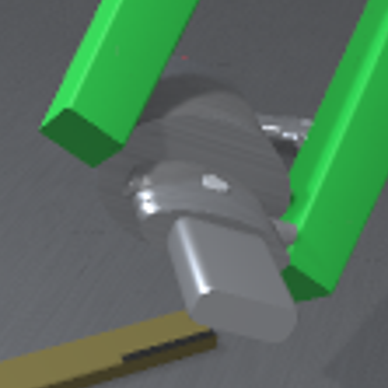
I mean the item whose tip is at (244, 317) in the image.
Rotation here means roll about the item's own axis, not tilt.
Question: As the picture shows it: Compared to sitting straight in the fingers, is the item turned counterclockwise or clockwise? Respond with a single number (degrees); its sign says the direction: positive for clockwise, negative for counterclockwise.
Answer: -17
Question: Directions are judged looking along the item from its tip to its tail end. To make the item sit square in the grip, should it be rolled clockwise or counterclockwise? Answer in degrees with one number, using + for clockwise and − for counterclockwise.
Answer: 17
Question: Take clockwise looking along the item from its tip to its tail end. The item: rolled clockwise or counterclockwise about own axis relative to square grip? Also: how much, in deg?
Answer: 17° counterclockwise
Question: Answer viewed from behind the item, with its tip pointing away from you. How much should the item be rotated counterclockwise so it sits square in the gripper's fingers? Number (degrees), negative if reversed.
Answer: 17
